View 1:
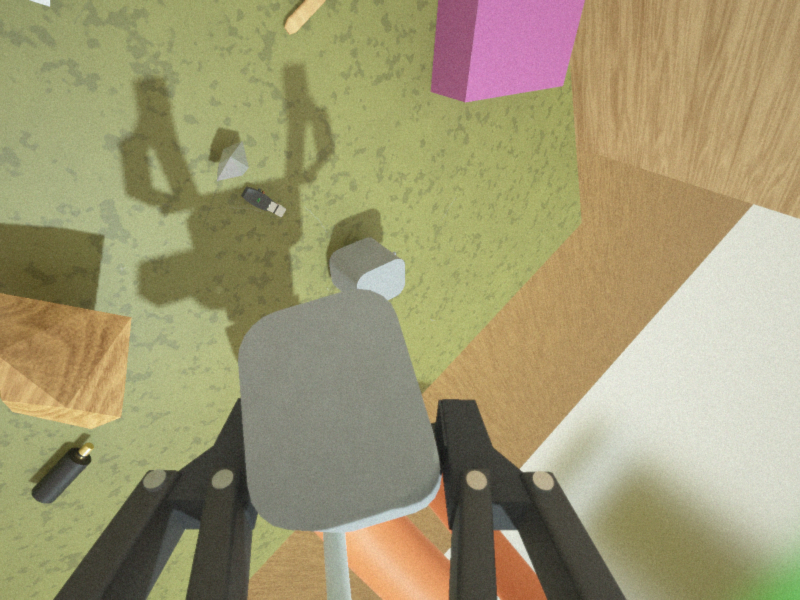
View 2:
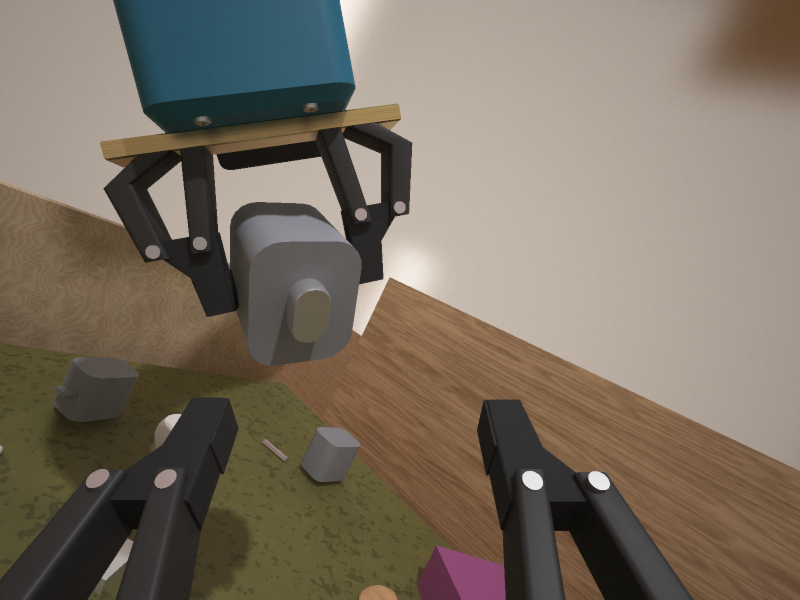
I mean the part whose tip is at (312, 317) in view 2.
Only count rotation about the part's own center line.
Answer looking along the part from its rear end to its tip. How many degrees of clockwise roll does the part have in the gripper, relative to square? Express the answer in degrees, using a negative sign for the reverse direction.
-15

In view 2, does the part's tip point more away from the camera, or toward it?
Toward

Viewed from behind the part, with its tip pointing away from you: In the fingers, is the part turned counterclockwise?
Yes

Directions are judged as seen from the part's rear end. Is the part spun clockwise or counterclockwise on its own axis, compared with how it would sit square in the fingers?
Counterclockwise
